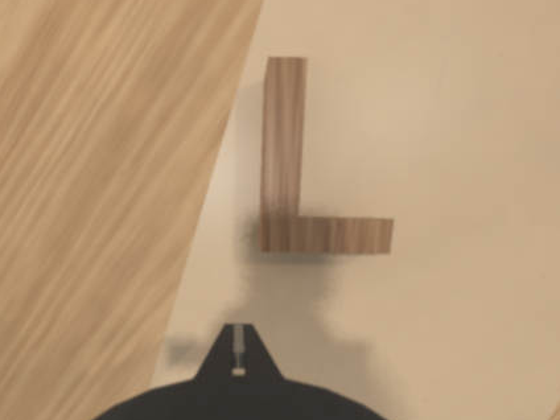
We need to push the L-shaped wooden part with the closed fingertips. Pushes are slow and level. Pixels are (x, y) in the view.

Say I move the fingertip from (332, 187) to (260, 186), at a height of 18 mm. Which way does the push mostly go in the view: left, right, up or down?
left

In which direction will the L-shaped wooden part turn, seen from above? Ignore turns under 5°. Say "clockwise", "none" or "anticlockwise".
none
